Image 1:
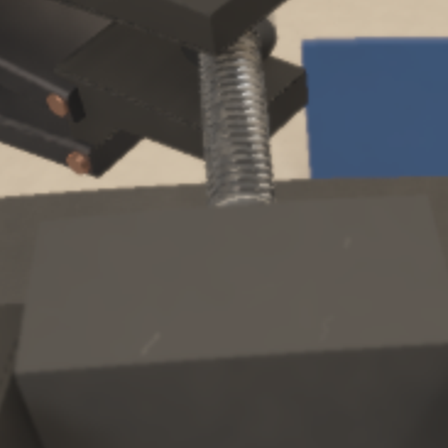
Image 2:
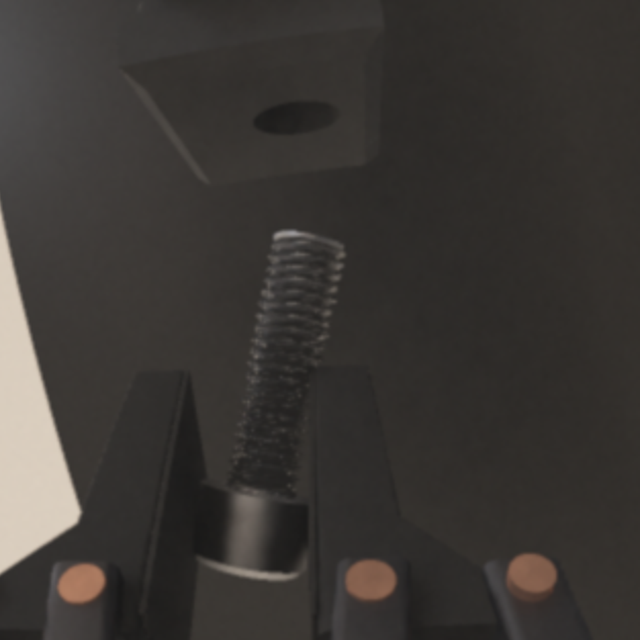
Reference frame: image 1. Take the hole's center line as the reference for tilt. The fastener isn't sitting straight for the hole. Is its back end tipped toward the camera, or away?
Toward

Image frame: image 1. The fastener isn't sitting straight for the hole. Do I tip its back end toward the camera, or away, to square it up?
Away

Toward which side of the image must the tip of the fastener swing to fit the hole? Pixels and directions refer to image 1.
Left

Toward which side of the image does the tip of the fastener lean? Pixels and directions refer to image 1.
Right

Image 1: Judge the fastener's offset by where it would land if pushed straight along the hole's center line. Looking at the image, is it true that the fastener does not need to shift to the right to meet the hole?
Yes

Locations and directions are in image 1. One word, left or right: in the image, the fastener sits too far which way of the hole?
right
